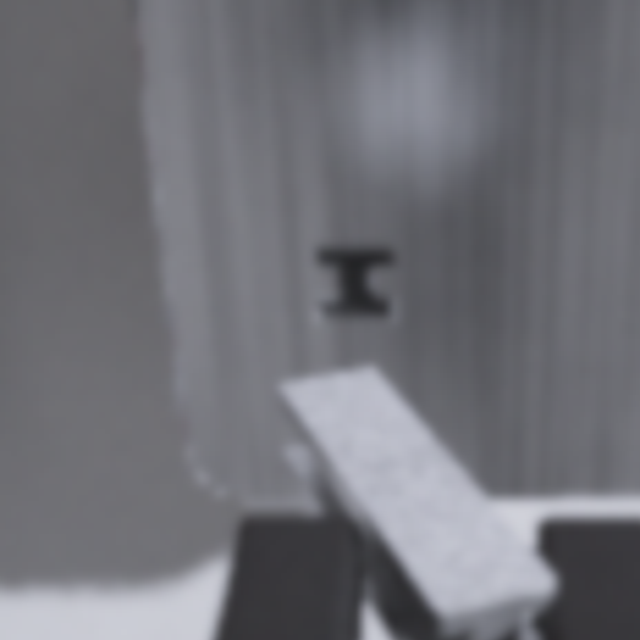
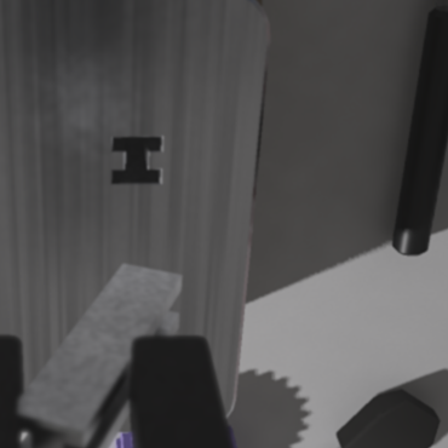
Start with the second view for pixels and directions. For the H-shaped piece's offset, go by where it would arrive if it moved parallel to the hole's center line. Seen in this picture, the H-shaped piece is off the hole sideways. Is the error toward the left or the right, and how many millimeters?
Toward the left, 0.8 mm
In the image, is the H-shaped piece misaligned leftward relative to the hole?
Yes
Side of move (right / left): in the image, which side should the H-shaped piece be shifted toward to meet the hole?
Right
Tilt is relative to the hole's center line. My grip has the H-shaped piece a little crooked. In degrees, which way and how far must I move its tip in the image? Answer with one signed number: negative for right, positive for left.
23°
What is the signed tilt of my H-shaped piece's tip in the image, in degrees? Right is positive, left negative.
23°
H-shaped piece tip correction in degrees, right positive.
-23
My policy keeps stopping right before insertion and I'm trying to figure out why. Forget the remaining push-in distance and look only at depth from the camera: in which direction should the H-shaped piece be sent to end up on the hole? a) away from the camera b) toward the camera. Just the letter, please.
b
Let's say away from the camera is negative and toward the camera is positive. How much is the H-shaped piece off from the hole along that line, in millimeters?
-4.0 mm
